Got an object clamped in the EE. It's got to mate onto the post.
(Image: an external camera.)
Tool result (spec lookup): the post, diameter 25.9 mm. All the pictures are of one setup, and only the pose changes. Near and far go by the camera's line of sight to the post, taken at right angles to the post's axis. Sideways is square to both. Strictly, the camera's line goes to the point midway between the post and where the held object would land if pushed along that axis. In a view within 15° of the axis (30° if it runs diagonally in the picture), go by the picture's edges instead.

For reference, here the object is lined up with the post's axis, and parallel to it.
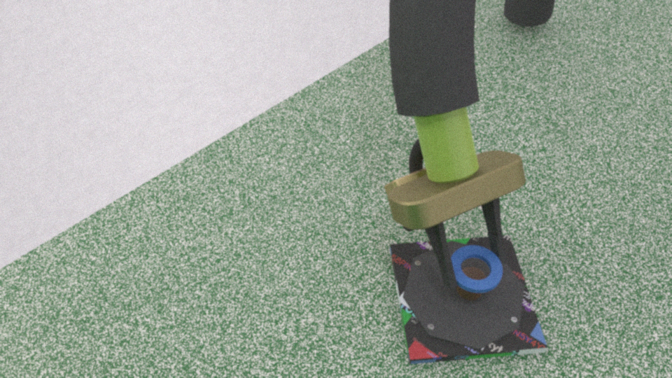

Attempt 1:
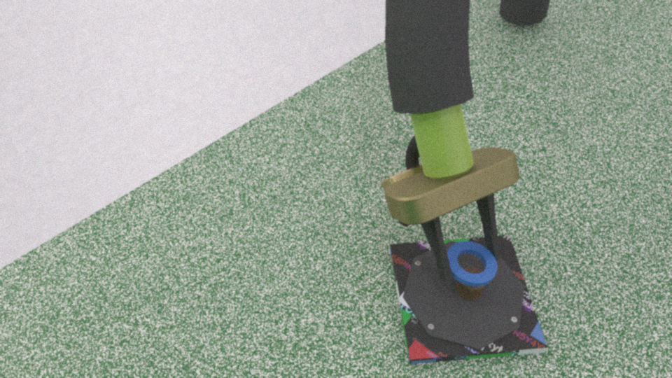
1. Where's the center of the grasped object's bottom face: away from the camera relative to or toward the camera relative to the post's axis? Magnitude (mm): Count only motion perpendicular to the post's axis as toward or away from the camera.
Away, 7.5 mm

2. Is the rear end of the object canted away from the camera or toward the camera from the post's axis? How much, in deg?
Away, 6°
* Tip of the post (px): x=472, y=277
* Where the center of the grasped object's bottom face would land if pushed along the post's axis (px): x=469, y=269
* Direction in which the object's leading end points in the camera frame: [-0.11, 0.68, 0.72]
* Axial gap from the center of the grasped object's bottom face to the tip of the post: 7.2 mm

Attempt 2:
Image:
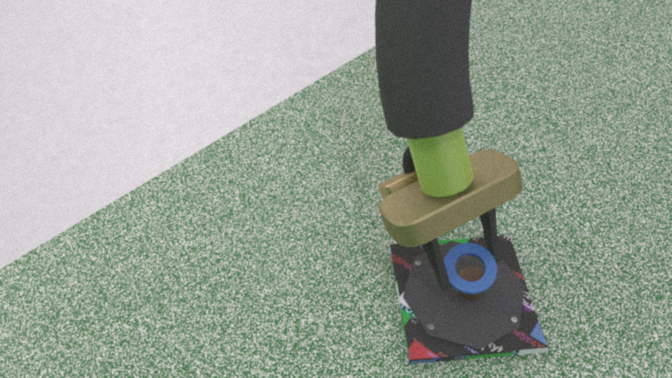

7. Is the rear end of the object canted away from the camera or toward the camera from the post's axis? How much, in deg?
Toward, 13°
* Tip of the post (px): x=472, y=277
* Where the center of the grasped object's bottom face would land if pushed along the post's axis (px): x=467, y=276
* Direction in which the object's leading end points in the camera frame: [0.06, 0.47, 0.88]
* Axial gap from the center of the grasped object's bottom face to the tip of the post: 12.7 mm
